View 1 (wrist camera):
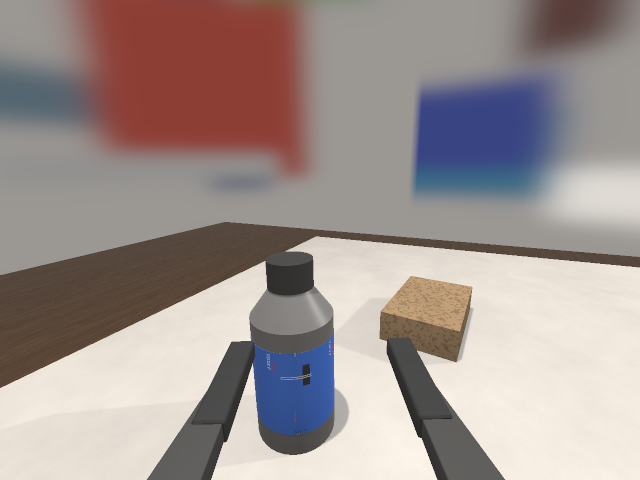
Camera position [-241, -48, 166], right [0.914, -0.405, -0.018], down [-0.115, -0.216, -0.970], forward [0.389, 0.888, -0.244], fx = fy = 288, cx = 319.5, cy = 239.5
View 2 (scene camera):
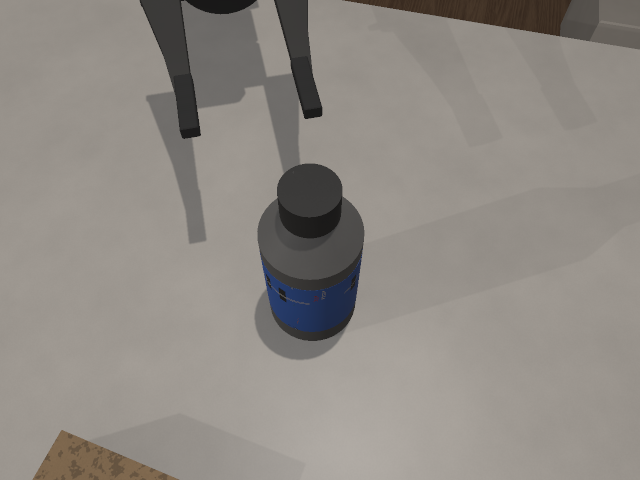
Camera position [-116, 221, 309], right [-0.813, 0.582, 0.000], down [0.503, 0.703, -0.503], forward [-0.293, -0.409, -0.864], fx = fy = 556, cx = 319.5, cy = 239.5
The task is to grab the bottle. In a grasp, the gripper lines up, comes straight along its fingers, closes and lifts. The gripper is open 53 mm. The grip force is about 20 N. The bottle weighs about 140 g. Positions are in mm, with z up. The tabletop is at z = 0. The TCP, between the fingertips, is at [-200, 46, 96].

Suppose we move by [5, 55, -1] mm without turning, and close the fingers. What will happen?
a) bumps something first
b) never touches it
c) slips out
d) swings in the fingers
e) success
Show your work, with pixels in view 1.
Open fingertips: [245, 295] and [336, 293]
Their height above the table: 95 mm
Way in: clear.
The fingers overlap it by 9 mm from their tips.
They meet a corner or a slope.
That's too steep for friction to hold.
Answer: c
